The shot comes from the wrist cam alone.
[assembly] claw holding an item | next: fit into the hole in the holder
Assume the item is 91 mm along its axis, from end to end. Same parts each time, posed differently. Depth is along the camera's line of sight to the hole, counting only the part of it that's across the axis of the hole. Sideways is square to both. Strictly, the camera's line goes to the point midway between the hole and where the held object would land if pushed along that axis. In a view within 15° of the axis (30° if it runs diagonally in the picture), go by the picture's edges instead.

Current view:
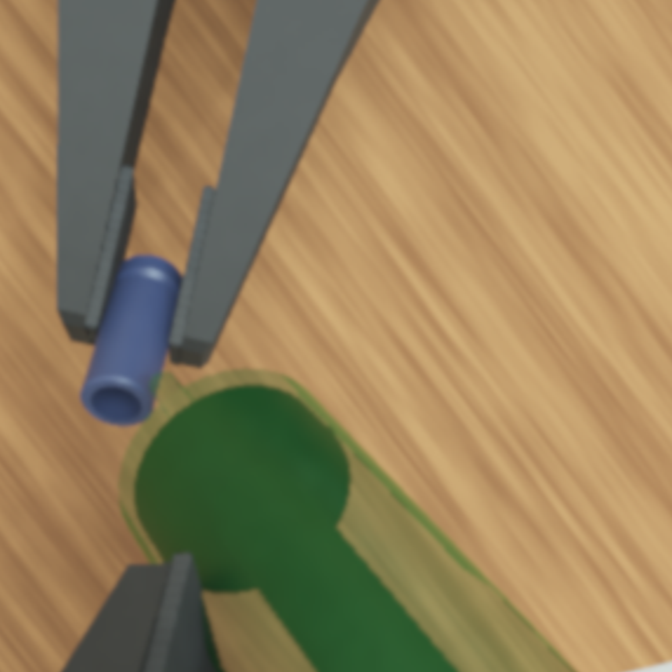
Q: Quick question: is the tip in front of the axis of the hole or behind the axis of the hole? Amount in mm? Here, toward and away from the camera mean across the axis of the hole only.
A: in front, 6.6 mm

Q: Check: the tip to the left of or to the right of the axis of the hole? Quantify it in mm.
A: right, 4.5 mm

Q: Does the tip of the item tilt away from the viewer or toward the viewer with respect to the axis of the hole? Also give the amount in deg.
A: away, 25°

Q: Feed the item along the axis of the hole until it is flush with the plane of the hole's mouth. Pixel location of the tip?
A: [163, 377]

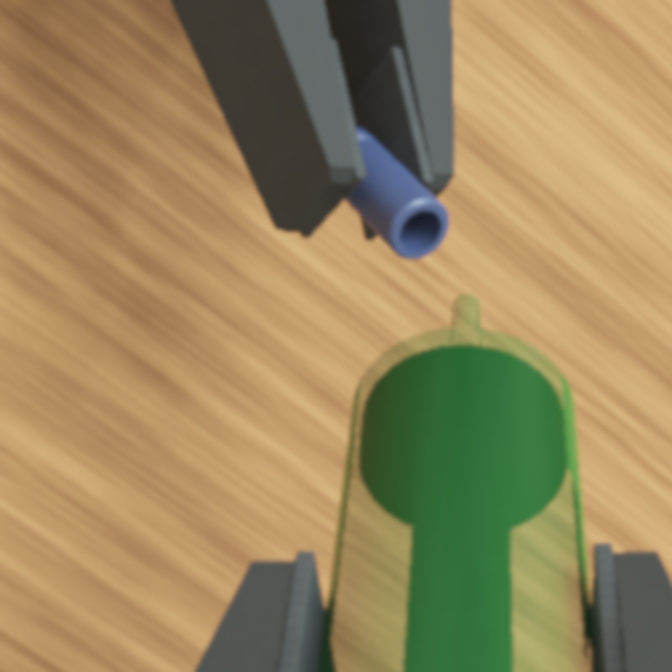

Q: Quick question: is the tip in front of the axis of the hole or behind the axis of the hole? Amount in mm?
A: in front, 1.6 mm

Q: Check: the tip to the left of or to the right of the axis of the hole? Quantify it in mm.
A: left, 2.2 mm

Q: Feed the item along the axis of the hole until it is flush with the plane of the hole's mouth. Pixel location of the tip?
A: [401, 236]

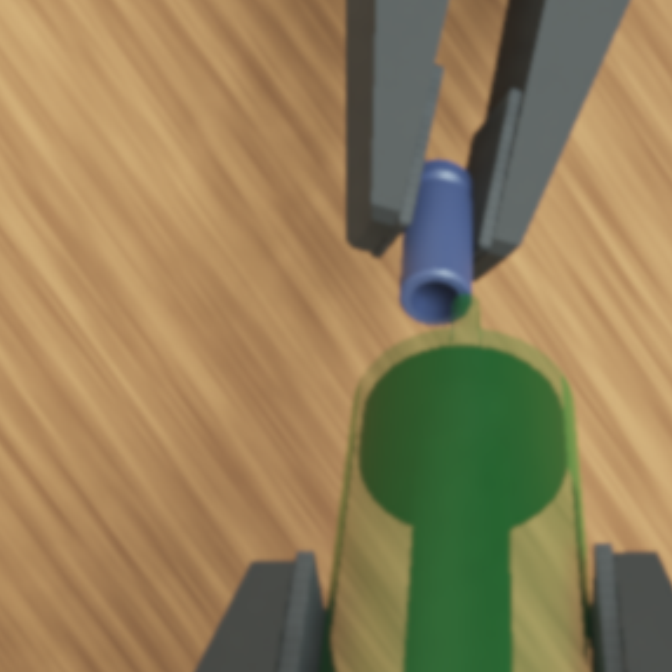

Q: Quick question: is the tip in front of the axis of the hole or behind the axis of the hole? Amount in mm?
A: behind, 0.2 mm

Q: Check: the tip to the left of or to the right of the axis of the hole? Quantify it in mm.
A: right, 3.6 mm

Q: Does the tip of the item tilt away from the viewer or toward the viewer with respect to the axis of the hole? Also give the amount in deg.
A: away, 5°

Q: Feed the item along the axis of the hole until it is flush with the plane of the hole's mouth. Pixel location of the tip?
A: [466, 302]

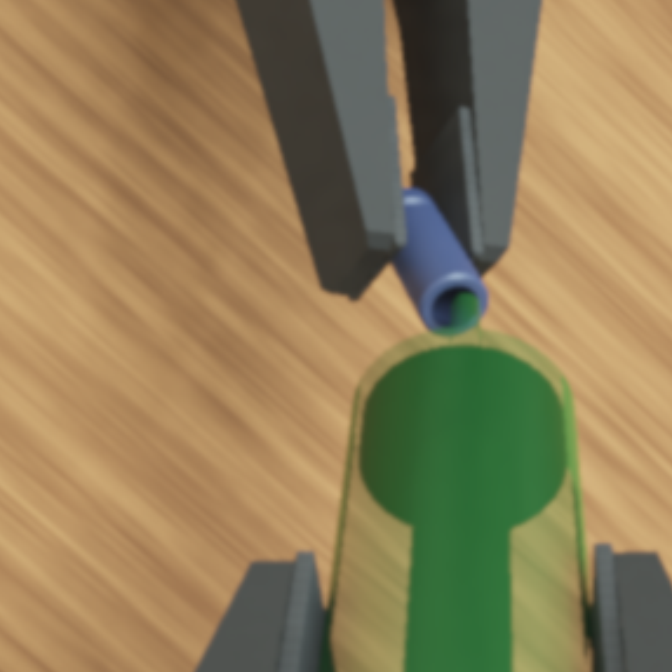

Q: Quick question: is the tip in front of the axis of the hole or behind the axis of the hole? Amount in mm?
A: 0.0 mm

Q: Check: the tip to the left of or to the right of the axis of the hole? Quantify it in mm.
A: right, 1.3 mm

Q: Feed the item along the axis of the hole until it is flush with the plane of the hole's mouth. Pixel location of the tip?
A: [464, 301]

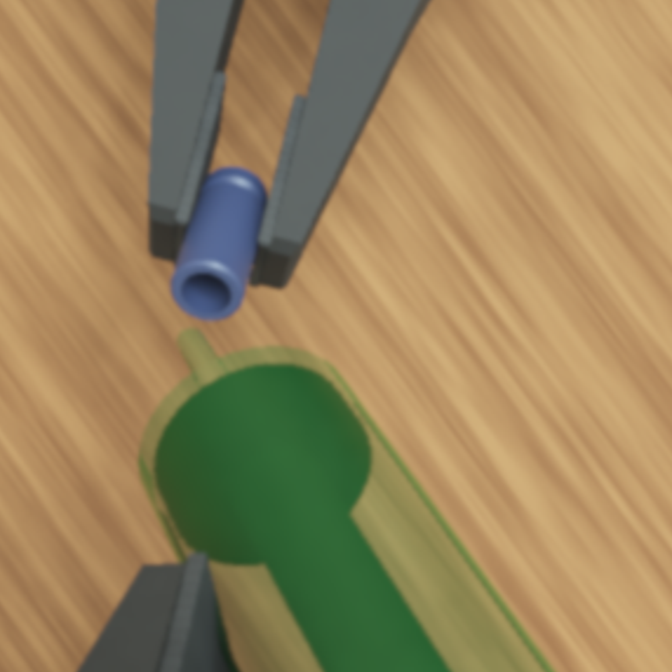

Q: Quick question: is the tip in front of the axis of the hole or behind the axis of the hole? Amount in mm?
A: behind, 1.6 mm

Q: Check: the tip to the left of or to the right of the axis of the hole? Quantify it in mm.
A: left, 0.3 mm

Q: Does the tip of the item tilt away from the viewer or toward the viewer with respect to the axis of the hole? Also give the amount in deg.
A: away, 12°

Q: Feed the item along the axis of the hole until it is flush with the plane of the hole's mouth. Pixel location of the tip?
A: [200, 303]

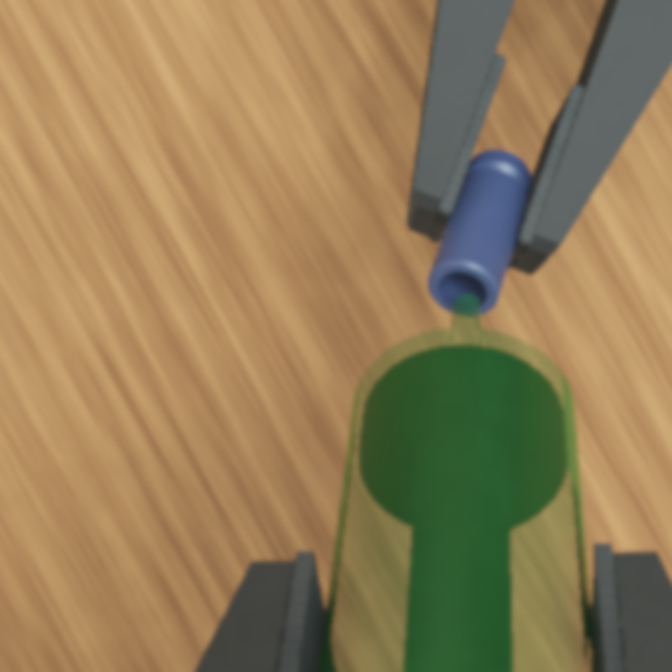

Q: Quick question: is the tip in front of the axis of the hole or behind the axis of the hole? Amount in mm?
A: behind, 0.7 mm

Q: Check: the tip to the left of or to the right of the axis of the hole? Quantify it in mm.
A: right, 0.9 mm

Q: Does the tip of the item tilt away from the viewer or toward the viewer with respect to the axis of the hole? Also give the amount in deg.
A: away, 9°

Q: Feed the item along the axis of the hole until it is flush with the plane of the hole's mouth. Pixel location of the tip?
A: [468, 298]

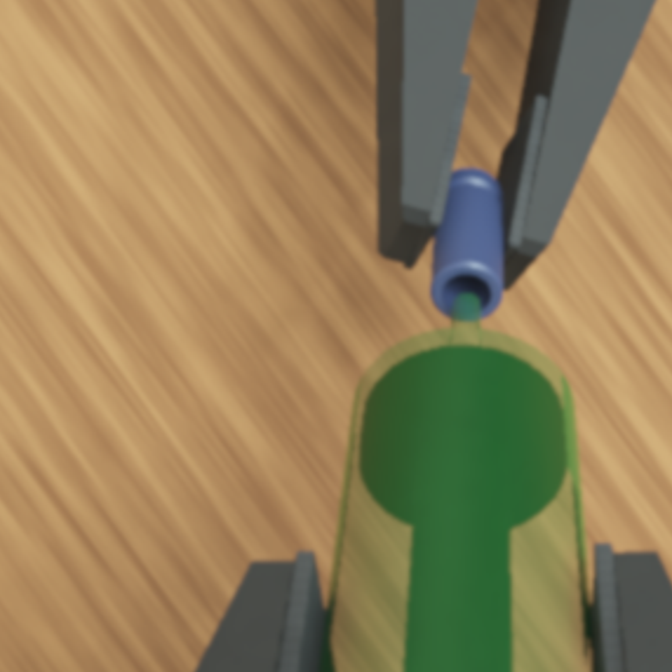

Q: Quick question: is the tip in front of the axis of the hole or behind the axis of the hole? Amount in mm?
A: 0.0 mm

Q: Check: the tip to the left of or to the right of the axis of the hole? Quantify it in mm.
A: 0.0 mm

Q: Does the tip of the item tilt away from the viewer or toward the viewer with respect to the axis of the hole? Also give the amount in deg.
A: 0°

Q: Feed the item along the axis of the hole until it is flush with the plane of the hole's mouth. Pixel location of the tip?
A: [466, 294]
